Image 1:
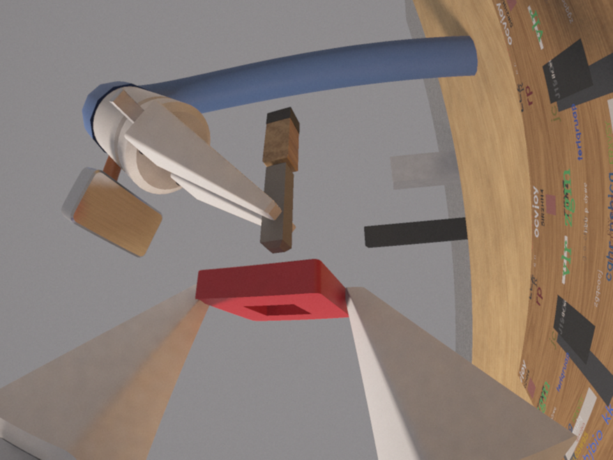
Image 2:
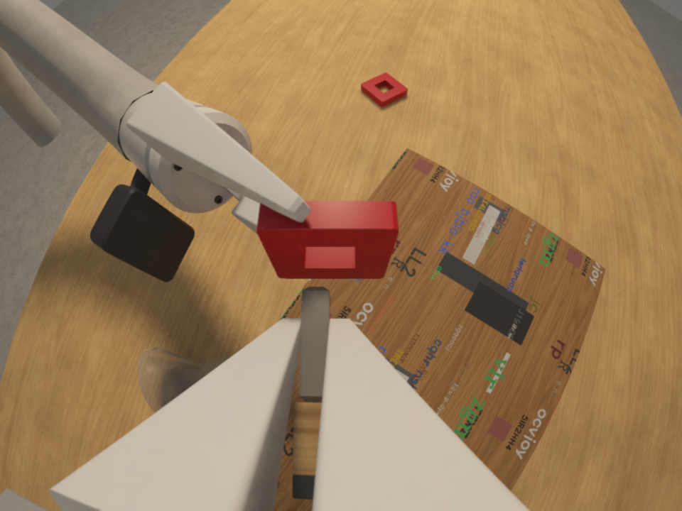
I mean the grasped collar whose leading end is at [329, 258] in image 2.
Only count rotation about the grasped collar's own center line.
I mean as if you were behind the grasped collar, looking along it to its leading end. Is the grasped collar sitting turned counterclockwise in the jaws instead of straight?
yes
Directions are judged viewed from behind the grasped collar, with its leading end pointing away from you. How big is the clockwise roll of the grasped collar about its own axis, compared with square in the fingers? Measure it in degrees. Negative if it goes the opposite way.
-20
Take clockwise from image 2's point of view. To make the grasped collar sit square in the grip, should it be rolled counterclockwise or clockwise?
counterclockwise
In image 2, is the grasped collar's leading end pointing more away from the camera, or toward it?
toward
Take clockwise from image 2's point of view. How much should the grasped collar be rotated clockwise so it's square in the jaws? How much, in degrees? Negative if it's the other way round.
-20
